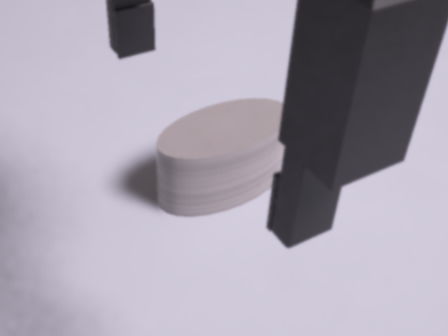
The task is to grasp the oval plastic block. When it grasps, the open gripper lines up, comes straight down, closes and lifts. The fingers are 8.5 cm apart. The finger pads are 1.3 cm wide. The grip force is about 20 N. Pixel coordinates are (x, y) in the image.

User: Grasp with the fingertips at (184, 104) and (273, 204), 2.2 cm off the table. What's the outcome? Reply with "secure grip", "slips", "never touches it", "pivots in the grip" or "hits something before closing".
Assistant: secure grip
